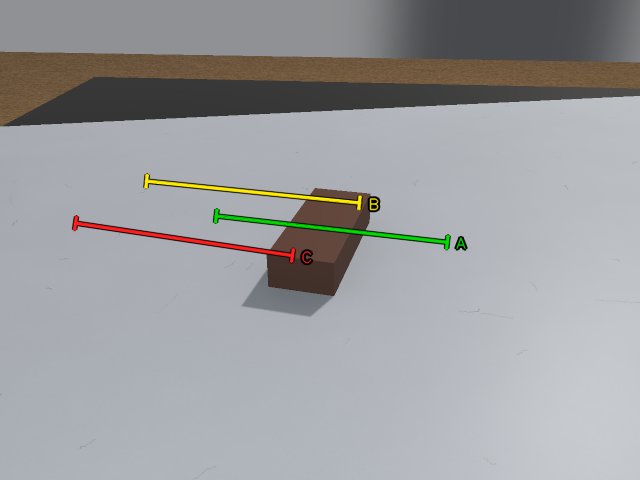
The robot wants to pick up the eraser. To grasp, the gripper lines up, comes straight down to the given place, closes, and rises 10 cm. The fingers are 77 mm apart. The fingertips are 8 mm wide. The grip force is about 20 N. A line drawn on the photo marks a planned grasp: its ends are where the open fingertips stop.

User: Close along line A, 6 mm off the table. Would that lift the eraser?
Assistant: Yes.
